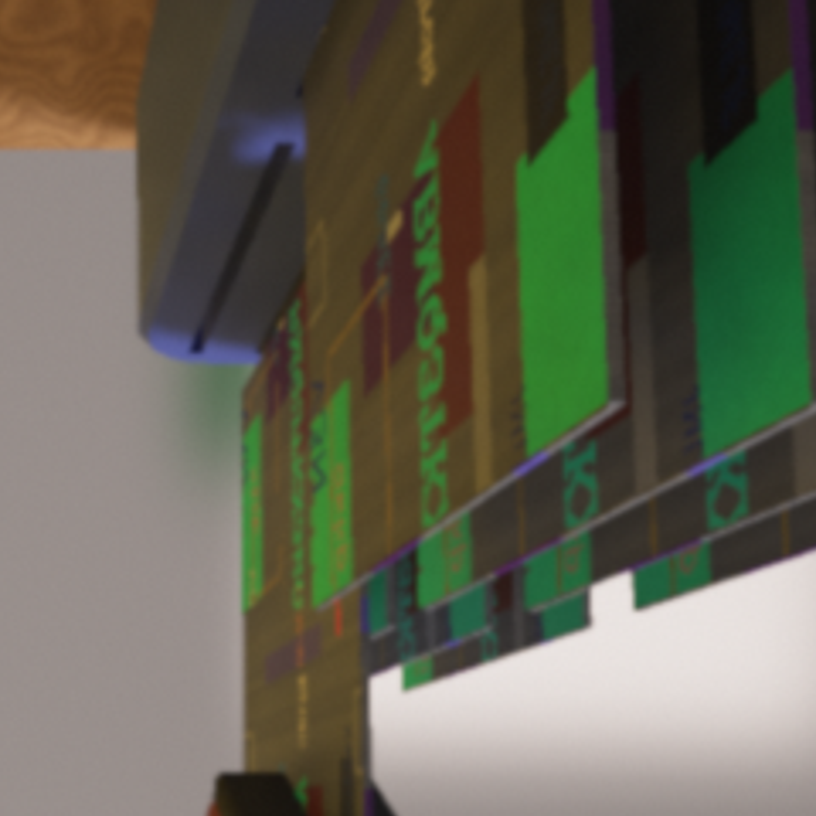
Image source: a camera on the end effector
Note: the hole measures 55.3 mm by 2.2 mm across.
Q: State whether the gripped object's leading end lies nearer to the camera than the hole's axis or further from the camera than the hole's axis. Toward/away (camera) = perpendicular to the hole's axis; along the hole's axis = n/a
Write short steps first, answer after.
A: Tip at (290, 310), hole at (232, 267)
Gap along the axis ≈ 8.1 mm
Pushed straight in, it lands at (289, 247)
Its miss has a component of 13.7 px nearer to the camera
Scale that way ≈ 3.73 px/mm
Offset = 13.7 / 3.73 = 3.7 mm
=> Nearer
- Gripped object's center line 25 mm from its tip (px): (292, 508)
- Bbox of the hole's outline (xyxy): [188, 143, 295, 353]
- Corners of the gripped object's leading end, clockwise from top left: (349, 200), (358, 200), (248, 388), (242, 388)
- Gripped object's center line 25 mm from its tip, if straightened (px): (293, 508)
